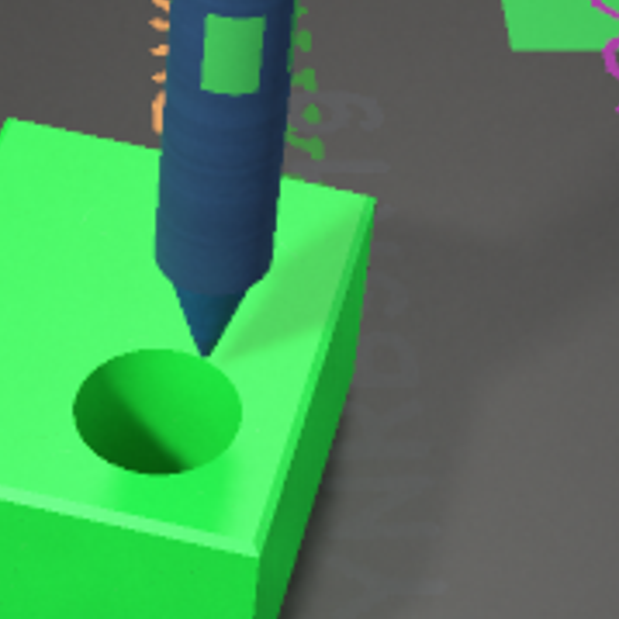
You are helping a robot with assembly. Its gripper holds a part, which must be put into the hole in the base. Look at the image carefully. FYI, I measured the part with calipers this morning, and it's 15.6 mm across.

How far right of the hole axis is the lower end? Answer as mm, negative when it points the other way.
+6
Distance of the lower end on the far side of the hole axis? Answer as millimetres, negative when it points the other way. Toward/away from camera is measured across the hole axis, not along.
+7
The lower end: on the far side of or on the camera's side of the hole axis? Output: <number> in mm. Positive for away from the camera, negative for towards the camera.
+7
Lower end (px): [204, 354]
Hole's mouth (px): [158, 410]
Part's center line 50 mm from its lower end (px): [228, 73]
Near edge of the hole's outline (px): [152, 474]
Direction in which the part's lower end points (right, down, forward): [-0.12, 0.79, 0.60]
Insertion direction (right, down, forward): [-0.12, 0.79, 0.60]
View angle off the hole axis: 42°
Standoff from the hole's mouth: 4 mm
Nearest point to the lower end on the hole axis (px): [159, 389]
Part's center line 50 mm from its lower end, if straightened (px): [228, 73]
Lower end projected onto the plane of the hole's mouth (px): [203, 375]
